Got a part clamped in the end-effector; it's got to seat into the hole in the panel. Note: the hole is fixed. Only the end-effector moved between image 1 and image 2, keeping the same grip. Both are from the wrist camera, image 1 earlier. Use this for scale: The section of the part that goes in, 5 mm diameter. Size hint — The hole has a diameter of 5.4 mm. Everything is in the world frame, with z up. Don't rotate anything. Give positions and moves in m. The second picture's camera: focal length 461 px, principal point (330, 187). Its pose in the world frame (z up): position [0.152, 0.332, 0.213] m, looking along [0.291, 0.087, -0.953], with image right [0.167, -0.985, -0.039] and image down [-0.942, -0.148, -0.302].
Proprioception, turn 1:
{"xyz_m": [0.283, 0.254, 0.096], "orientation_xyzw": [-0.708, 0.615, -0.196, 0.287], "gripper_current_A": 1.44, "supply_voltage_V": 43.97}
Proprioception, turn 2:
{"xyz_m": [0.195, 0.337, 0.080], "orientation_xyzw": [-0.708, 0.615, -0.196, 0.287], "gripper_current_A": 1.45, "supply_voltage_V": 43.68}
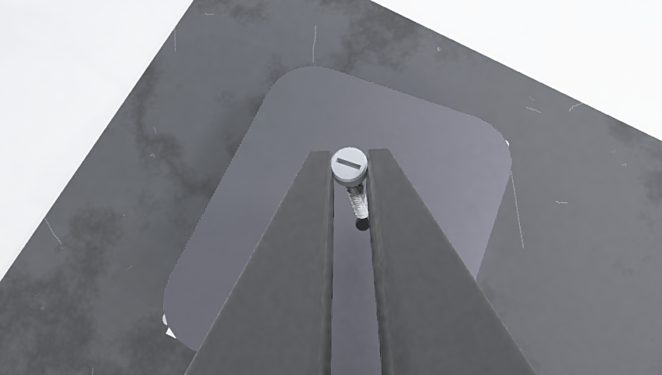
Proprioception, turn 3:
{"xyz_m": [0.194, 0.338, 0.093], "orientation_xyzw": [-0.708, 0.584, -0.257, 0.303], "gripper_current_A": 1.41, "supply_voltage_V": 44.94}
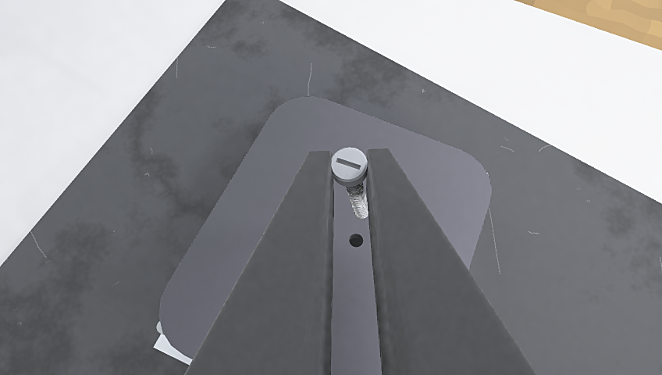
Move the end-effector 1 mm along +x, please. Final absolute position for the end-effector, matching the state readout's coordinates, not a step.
[0.195, 0.338, 0.093]
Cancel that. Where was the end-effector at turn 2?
[0.195, 0.337, 0.080]
